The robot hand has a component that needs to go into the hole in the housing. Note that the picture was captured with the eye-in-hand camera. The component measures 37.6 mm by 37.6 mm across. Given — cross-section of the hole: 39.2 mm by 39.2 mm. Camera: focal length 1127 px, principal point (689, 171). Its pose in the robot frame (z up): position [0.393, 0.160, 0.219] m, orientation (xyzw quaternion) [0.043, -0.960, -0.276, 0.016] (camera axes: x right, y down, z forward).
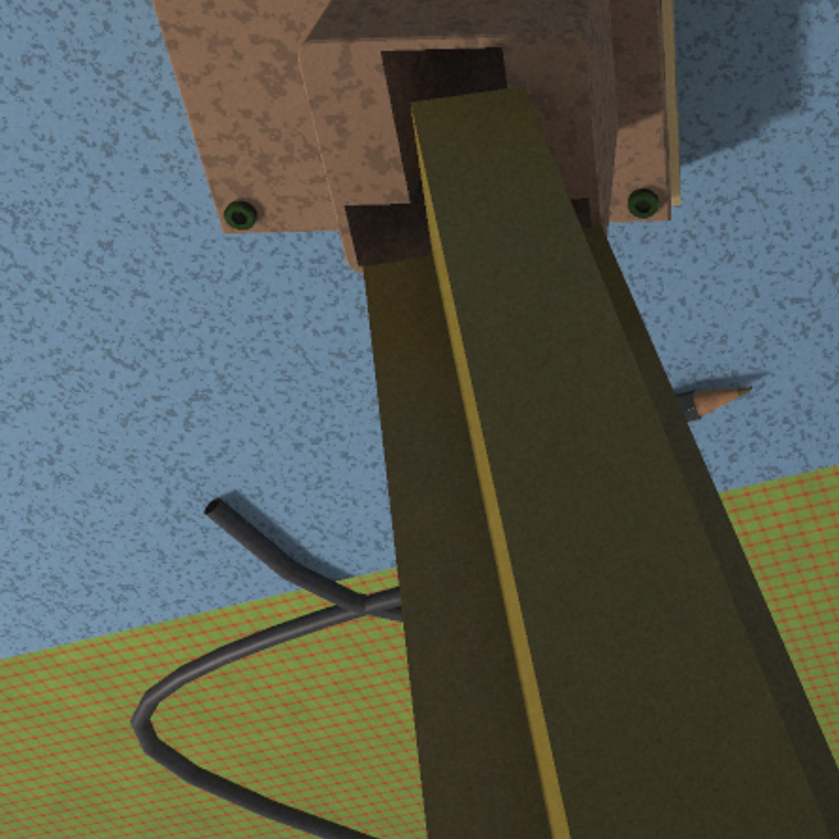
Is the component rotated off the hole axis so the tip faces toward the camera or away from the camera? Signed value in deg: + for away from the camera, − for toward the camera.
6
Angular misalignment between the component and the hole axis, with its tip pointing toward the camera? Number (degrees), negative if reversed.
-6
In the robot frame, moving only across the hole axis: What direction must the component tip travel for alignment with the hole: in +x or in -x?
+x
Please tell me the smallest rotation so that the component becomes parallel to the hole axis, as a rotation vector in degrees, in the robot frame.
[-2, 17, 0]
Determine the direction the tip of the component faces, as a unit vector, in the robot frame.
[0.29, 0.03, -0.96]
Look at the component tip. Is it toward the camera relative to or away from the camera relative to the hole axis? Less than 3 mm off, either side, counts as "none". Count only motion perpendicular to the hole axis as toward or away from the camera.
none
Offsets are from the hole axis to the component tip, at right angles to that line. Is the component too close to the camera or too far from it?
Too far
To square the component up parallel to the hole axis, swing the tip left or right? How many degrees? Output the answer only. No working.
16° right
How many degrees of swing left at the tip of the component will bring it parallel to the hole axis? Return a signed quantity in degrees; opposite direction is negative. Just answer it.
-16
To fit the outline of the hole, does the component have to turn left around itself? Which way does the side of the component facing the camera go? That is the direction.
yes
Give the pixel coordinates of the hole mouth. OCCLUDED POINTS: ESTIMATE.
(459, 162)
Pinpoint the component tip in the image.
(480, 202)
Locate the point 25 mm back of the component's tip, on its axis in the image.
(507, 299)
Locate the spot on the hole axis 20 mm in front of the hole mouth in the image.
(436, 236)
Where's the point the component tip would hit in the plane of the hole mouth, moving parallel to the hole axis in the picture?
(485, 182)
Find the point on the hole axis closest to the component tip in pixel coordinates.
(453, 181)
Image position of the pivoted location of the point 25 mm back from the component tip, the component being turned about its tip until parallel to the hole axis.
(452, 305)
